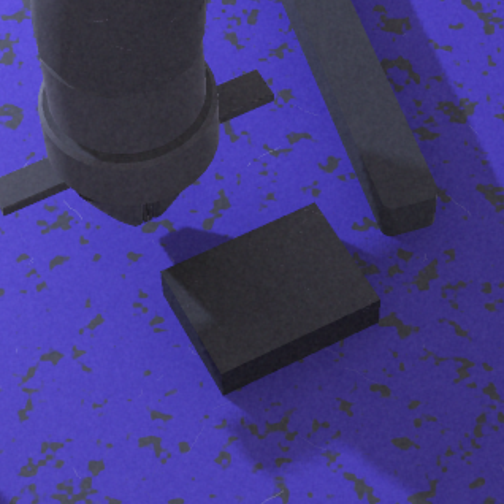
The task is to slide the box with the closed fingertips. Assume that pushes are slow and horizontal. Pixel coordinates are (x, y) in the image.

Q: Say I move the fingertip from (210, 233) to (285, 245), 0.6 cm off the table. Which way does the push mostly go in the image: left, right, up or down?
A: right

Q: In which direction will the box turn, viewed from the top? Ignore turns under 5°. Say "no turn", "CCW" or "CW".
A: CW
